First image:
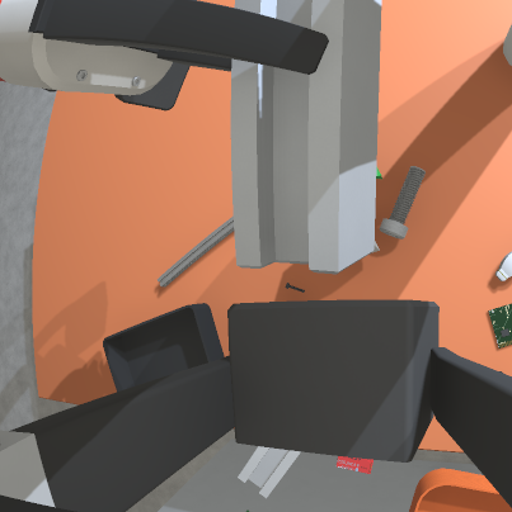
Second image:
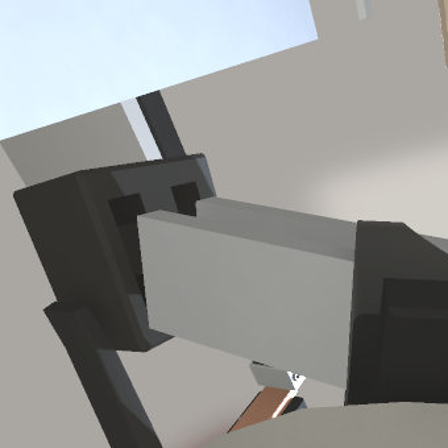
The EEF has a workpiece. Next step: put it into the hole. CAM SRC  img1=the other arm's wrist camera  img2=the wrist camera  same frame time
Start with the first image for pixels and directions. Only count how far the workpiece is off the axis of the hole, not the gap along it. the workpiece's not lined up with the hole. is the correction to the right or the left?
to the right
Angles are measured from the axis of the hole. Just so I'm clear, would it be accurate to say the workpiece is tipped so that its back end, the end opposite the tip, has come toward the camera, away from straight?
Yes
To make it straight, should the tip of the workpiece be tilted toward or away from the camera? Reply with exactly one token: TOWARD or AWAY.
TOWARD
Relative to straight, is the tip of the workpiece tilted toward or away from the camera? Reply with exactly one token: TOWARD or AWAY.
AWAY
